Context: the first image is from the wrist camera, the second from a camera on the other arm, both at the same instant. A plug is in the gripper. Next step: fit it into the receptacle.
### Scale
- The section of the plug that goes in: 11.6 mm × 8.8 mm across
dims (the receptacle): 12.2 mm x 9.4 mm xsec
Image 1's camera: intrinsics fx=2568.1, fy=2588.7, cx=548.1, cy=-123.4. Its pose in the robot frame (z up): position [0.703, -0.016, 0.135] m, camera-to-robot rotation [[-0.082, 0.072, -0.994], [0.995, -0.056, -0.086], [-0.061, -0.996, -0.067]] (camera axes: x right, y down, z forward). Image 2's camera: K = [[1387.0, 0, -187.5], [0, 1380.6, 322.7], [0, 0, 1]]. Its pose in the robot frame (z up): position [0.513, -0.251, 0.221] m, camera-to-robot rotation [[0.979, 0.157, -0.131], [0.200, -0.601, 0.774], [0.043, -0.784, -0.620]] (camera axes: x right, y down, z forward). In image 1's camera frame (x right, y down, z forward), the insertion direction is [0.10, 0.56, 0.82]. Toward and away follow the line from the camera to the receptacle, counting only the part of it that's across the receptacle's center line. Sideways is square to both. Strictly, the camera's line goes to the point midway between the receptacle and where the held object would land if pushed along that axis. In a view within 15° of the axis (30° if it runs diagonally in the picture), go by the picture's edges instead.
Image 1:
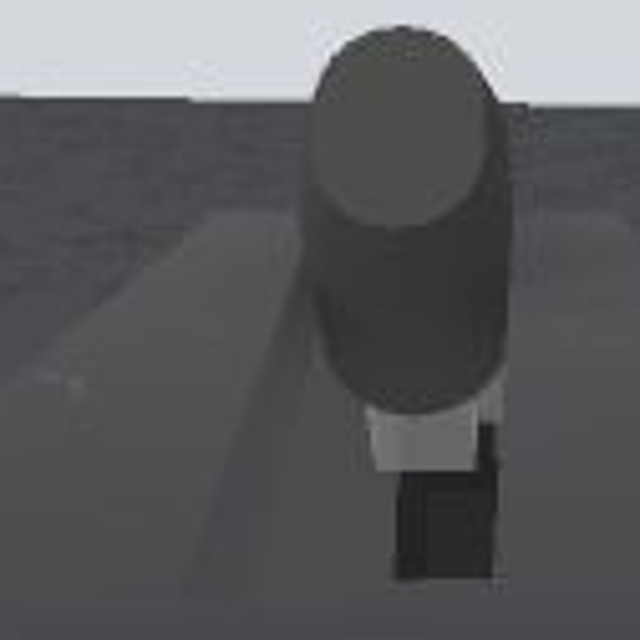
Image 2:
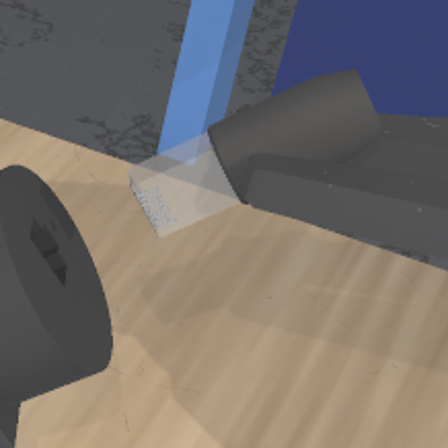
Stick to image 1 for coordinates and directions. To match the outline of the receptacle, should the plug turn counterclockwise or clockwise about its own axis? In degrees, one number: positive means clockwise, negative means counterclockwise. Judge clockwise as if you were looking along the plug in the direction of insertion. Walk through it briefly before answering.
Across its tip, its midline runs from [362, 386] to [493, 386]
Matched to the receptacle, that would run from [362, 386] to [493, 386]
So it's rolled about 0°
So: 0

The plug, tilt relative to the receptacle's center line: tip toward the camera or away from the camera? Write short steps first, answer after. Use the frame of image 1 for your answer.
If it were straight, the plug would be seen about 25° from end-on
It's seen about 20° from end-on
Its rear end leans 25 - 20 = 5° toward the camera, so its tip points away from the camera
So: away

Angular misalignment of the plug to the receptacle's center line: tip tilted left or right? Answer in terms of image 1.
left

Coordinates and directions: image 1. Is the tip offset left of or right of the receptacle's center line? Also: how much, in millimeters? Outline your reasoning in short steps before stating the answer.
Tip at [428, 386], receptacle at [445, 496]
Gap along the axis ≈ 18.8 mm
Pushed straight in, it lands at [464, 489]
Its miss has a component of 19.9 px right
Scale that way ≈ 13.74 px/mm
Offset = 19.9 / 13.74 = 1.4 mm
So: right, 1.4 mm

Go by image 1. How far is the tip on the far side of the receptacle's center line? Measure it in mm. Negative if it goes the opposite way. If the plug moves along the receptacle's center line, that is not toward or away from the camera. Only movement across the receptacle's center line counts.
0.0
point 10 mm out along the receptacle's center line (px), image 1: [426, 444]
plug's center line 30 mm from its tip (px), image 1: [407, 200]
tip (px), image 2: [142, 203]
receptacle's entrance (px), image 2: [48, 251]
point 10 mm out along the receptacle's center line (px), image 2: [98, 229]
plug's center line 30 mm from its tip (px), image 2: [311, 127]
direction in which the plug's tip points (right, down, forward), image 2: [-0.84, 0.39, 0.38]
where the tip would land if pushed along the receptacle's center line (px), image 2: [47, 245]

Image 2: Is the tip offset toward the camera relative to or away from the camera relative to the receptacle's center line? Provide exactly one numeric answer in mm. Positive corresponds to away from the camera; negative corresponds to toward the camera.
0.9
